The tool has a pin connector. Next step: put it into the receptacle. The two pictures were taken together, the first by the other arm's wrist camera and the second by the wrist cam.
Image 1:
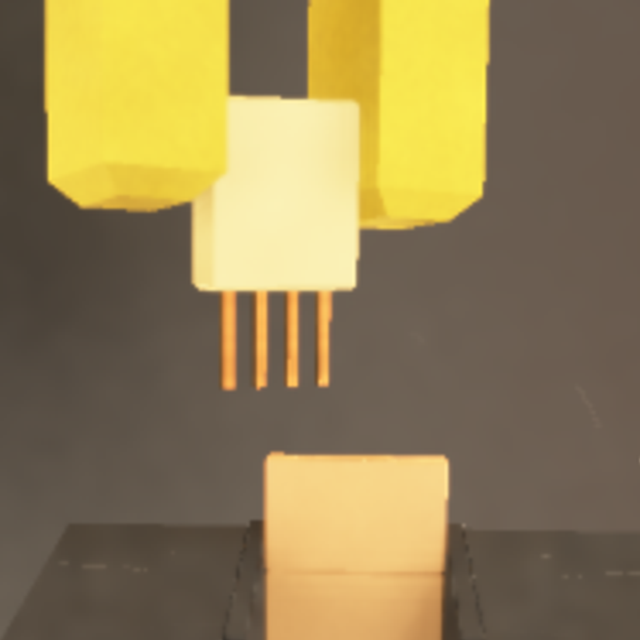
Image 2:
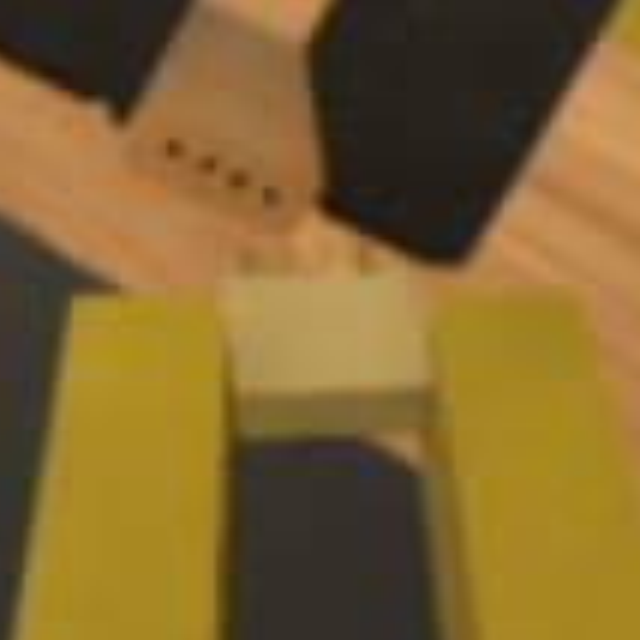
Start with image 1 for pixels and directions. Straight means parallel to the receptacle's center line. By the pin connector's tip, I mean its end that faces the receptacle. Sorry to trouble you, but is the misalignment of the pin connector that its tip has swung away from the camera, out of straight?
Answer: Yes
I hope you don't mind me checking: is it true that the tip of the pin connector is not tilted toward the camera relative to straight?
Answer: Yes
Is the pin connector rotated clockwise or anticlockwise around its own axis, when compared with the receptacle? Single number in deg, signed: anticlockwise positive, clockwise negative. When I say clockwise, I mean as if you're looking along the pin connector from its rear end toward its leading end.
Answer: 29
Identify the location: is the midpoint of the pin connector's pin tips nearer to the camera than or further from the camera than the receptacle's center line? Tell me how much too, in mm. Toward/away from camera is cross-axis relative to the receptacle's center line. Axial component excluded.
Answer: 0.0 mm
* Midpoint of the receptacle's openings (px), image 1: (357, 458)
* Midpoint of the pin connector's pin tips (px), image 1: (274, 386)
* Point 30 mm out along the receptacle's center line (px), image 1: (364, 23)
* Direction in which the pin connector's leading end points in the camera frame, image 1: [-0.02, 0.96, 0.28]
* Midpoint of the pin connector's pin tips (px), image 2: (304, 248)
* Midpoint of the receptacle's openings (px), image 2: (223, 175)
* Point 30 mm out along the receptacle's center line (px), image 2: (226, 450)
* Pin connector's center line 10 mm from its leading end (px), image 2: (318, 324)
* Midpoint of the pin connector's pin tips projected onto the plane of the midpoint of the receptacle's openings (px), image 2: (300, 209)
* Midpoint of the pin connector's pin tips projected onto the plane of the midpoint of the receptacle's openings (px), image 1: (274, 457)
